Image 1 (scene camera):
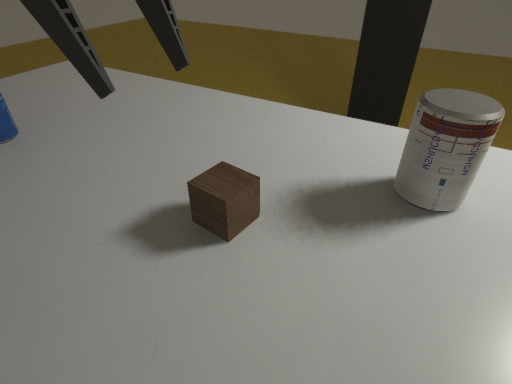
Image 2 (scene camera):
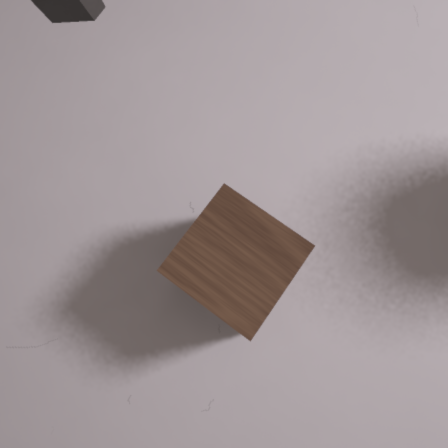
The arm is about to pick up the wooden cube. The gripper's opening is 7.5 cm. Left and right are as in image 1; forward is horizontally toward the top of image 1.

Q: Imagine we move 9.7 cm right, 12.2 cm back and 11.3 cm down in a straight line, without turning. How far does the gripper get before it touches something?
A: All the way
